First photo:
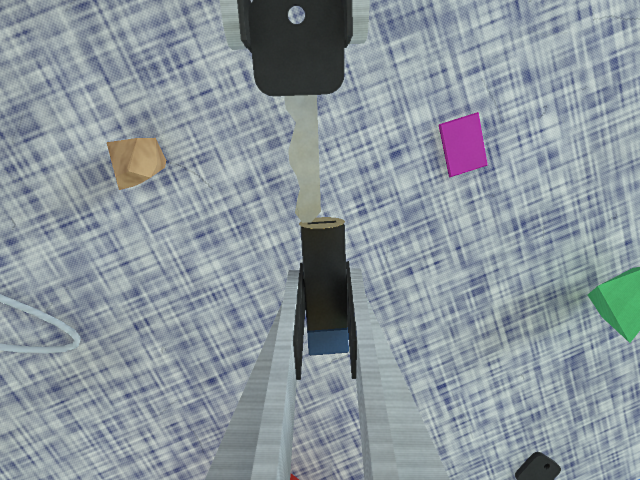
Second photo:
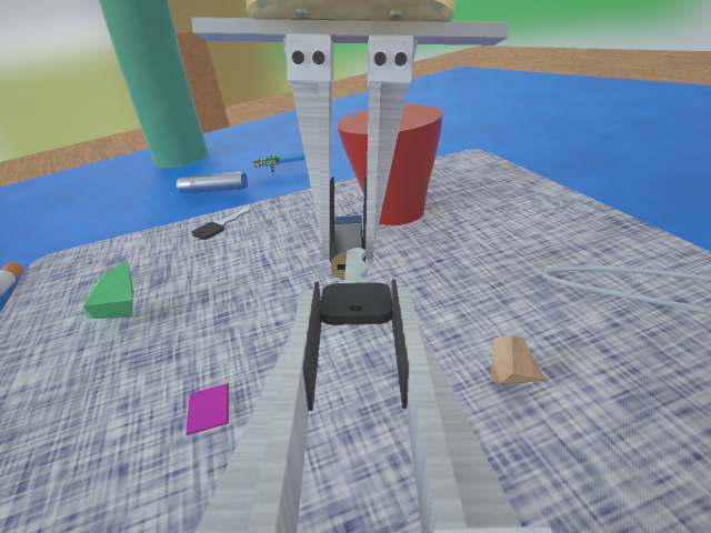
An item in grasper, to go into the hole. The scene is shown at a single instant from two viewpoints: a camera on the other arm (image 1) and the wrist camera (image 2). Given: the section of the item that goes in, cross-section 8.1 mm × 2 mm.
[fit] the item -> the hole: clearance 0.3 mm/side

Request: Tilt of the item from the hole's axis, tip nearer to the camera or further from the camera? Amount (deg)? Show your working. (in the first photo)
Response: If it were straight, the item would be seen about 76° from end-on
It's seen about 69° from end-on
Its tail end leans 76 - 69 = 7° nearer to the camera, so its tip points further from the camera
Answer: 7° further
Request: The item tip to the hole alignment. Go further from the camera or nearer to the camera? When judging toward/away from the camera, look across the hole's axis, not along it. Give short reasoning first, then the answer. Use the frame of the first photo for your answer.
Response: The first photo: tip at (306, 221), hole at (321, 222)
The second photo: tip at (357, 250), hole at (347, 266)
Let g be the gap along the axis, d the offset away from the first photo's camera, and s the offset to the right in the first photo
s ≈ -4.4 mm
In the first photo it looks 0.6 mm out along the axis: 0.97 g + 0.24 d = 0.6
In the second photo it looks -6.8 mm out along the axis: 0.51 g + 0.86 d + 0.05 s = -6.8
Solving: g = 2.9 mm, d = -9.4 mm
Answer: further
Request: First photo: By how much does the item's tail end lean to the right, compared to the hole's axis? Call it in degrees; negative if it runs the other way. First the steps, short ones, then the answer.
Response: Tip at (306, 221)
50 mm back along its center line: (296, 20)
If it were straight, that would be at (294, 25)
The difference has a component of 2.5 px to the right
At about 4.17 px/mm, that's 2.5 / 4.17 = 0.6 mm
Its tail end leans asin(0.6 / 50) = 1° that way, so its tip points to the left
Answer: +1
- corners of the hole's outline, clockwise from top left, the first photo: (307, 222), (335, 220), (336, 222), (307, 224)
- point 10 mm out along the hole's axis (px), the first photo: (320, 190)
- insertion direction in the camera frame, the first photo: [0.05, 0.96, 0.28]
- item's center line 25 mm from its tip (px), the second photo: (356, 276)
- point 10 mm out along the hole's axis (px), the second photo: (347, 279)
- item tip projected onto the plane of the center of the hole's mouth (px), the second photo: (357, 246)
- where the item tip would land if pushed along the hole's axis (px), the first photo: (307, 231)
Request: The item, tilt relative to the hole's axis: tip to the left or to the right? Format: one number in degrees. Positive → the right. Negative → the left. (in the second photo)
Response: +1
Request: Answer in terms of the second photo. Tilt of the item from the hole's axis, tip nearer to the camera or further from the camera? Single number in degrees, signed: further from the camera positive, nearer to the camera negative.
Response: +7
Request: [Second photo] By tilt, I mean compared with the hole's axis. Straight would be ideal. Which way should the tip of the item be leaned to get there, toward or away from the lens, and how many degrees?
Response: Toward the lens, 7°
